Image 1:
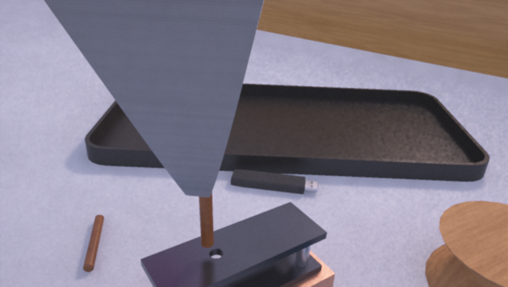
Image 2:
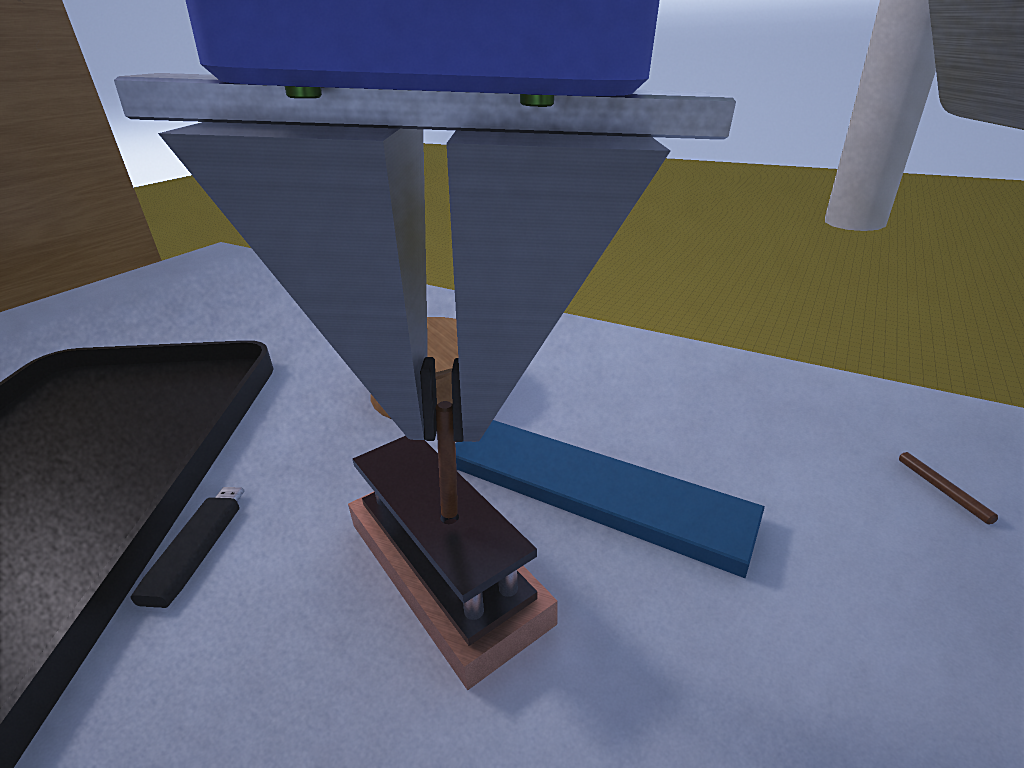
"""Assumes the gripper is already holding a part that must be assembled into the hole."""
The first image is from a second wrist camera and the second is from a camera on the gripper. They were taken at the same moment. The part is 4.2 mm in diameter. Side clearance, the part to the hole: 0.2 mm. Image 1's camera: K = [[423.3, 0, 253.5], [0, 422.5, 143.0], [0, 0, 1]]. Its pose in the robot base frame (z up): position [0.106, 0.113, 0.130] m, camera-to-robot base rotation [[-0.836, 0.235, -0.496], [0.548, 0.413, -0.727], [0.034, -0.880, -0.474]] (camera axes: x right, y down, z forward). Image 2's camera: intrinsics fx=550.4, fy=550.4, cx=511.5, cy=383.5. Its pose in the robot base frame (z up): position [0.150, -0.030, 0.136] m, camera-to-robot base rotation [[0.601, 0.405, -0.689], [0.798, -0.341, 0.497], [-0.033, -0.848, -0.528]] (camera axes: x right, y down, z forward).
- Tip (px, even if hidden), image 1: [207, 244]
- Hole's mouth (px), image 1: [216, 253]
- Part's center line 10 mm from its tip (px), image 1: [206, 222]
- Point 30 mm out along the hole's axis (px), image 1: [215, 178]
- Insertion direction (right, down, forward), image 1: [-0.03, 0.88, 0.47]
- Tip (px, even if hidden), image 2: [449, 513]
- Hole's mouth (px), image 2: [449, 517]
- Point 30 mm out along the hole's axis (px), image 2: [438, 425]
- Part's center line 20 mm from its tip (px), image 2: [446, 452]
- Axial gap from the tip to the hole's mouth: 4.0 mm
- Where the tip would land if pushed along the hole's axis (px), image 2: [450, 525]
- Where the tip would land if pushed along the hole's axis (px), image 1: [207, 253]
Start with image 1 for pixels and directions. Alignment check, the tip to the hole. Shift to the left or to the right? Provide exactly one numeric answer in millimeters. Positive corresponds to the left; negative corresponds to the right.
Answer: -2.8
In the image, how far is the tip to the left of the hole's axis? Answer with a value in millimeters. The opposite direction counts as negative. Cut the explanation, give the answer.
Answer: 2.8
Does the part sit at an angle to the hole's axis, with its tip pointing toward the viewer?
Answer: No
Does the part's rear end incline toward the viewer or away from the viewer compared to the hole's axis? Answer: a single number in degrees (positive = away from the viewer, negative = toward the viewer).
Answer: -4
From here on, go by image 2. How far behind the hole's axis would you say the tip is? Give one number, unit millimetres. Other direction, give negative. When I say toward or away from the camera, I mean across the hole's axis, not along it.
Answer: -2.8
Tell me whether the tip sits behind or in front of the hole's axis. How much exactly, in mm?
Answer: 2.8 mm in front
